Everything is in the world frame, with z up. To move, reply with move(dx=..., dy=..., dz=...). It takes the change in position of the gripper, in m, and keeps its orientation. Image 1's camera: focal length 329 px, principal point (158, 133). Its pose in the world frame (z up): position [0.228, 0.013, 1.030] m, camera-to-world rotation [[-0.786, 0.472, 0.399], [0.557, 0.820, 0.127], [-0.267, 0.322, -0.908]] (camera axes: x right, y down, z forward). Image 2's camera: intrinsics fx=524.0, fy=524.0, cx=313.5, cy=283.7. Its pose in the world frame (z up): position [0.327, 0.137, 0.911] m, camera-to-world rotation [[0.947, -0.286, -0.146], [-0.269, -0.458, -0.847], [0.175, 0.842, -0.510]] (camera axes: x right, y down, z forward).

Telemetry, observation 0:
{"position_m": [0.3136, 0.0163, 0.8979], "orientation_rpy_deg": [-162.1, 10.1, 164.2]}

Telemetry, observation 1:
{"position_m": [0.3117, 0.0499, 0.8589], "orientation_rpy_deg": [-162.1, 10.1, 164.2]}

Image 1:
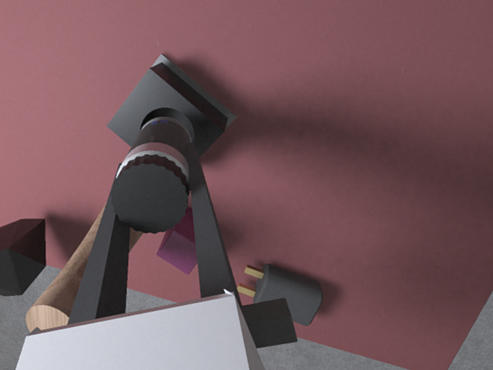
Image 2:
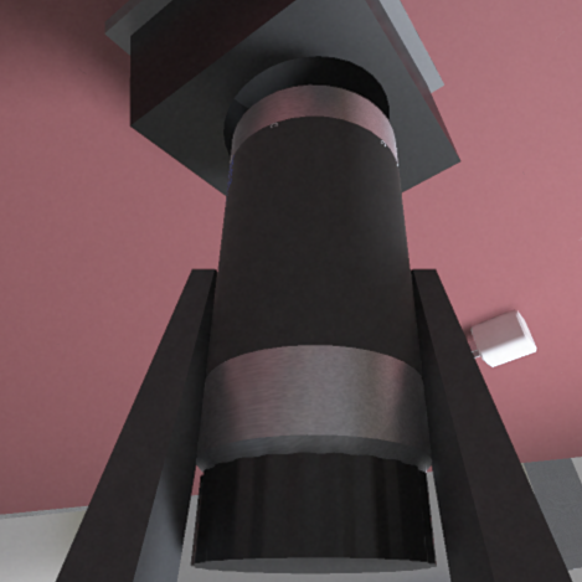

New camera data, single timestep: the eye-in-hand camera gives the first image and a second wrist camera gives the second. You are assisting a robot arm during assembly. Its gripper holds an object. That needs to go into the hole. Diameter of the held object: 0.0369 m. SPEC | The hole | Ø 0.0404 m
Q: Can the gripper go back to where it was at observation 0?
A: move(dx=0.0019, dy=-0.0336, dz=0.0390)
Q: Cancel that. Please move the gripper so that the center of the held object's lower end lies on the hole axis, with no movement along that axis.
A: move(dx=-0.0007, dy=-0.0023, dz=0.0000)
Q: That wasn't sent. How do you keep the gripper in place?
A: move(dx=0.0000, dy=0.0000, dz=0.0000)
